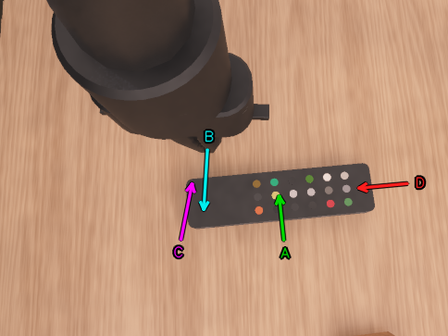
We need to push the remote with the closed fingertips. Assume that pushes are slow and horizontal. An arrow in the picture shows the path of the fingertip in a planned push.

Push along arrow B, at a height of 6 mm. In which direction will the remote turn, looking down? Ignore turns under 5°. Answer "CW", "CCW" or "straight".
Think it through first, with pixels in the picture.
The push goes from (207, 149) to (203, 209).
In the picture, it goes mostly down.
The center of mass is at (279, 196).
The push's line passes left of the center of mass.
Pushing down, left of the center of mass, turns it counterclockwise.
Answer: CCW
